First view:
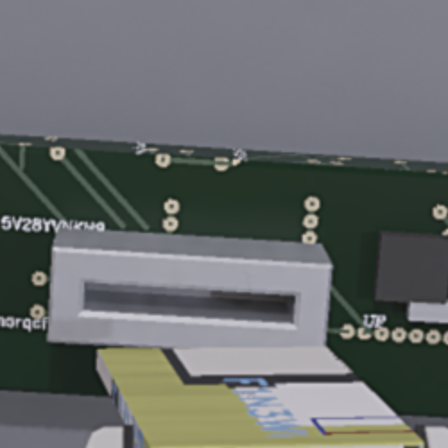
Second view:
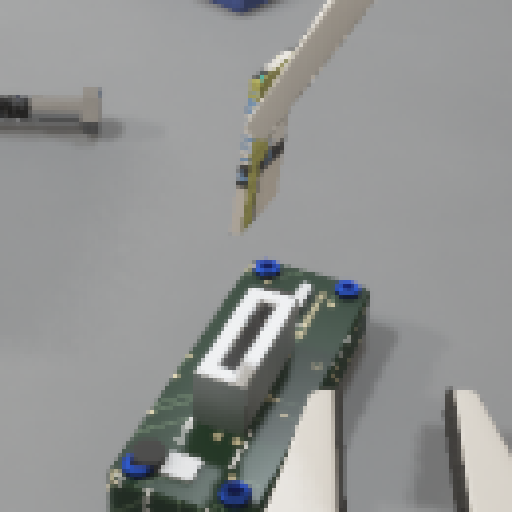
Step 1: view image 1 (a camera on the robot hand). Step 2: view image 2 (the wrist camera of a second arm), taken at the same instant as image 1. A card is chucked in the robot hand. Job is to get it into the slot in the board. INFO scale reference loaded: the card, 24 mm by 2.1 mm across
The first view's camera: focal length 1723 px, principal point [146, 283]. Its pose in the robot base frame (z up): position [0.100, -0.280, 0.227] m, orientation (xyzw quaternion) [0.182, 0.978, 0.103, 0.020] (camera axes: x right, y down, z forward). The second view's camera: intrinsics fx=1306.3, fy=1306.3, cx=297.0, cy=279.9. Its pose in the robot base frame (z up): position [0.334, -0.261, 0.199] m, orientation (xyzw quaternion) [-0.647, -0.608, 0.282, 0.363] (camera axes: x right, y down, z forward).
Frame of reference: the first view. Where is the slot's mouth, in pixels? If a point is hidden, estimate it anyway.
[189, 304]
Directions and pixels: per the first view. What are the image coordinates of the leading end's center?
[212, 357]
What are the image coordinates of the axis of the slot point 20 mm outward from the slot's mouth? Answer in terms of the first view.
[193, 344]
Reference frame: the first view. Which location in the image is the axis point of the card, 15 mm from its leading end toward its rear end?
[244, 399]
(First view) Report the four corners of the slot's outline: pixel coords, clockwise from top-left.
[84, 283], [296, 296], [293, 325], [82, 311]
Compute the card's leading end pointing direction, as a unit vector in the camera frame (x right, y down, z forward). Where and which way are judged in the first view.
[-0.17, -0.23, 0.96]
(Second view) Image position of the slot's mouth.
[248, 333]
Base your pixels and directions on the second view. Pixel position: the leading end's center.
[254, 213]
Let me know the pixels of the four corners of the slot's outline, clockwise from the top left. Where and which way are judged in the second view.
[261, 299], [276, 303], [235, 370], [219, 365]
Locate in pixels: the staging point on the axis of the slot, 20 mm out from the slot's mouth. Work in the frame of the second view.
[254, 257]
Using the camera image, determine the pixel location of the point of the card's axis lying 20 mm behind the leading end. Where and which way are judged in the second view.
[267, 121]
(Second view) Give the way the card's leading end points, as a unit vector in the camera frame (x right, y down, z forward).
[-0.14, 0.89, 0.44]
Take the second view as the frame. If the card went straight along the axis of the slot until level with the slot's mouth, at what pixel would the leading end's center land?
[246, 328]
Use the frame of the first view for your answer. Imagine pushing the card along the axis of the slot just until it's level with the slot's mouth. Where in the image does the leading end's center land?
[203, 295]
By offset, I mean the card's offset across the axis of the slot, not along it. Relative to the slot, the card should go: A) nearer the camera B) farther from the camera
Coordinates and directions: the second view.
A
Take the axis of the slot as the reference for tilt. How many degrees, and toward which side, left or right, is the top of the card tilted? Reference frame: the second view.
4 degrees, right
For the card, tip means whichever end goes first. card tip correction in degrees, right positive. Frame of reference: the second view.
4
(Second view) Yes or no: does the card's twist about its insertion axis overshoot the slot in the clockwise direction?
No
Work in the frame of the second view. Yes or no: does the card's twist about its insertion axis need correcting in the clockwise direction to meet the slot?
Yes
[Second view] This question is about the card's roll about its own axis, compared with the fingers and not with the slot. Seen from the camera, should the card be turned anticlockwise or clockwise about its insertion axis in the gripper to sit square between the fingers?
Anticlockwise
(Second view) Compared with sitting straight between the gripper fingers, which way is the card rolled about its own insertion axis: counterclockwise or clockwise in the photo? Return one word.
clockwise
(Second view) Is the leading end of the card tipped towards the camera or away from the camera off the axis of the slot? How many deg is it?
9 degrees towards
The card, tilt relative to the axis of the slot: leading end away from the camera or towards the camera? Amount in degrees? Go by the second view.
9 degrees towards
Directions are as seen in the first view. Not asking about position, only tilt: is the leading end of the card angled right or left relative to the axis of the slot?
Left
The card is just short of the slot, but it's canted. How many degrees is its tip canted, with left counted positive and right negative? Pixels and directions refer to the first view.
+10°
